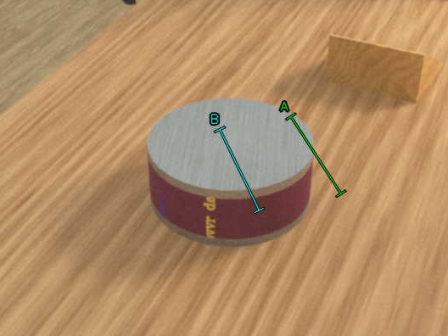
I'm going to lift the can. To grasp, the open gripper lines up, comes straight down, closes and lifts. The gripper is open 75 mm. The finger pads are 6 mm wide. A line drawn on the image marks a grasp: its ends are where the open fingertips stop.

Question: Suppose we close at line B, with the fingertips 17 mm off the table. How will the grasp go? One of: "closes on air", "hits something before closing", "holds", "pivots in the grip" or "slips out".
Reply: hits something before closing
